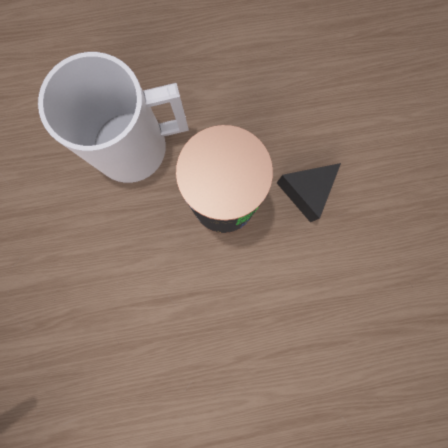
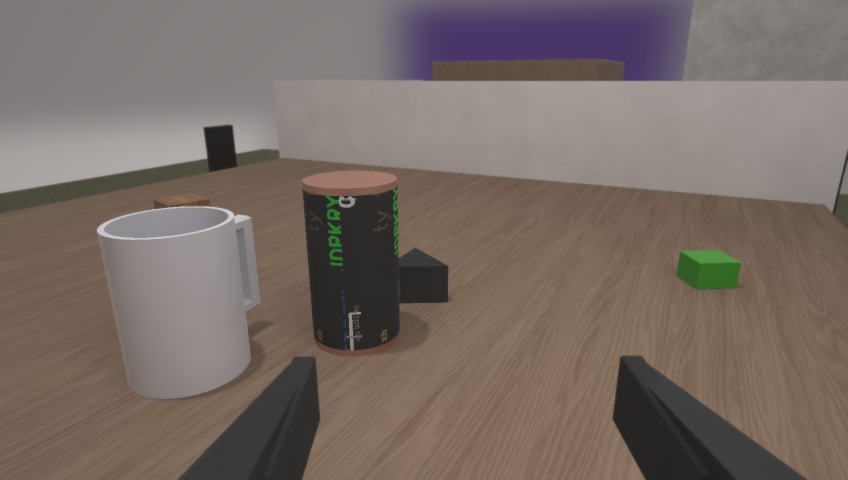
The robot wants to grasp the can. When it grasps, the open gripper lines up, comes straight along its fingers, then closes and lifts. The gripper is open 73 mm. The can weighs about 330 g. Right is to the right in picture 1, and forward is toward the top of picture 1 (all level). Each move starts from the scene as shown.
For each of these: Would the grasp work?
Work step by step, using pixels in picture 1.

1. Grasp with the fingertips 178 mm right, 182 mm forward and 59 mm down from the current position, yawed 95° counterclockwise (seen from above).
Open fingertips: [214, 241] and [275, 185]
Their height above the table: 58 mm
Way in: clear.
The fingers overlap it by 6 mm from their tips.
They only catch its edge, so the first finger pushes it aside.
Answer: No.

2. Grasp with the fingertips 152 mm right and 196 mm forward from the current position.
Open fingertips: [181, 141] and [245, 223]
Their height above the table: 118 mm
Way in: clear.
The fingers overlap it by 23 mm from their tips.
Width at the pads: 61 mm
Once gripped, the pads press on it about 20° from head-on.
Weight: about 330 g
Center of mass: [224, 190]
The pads can hold that.
Answer: Yes.
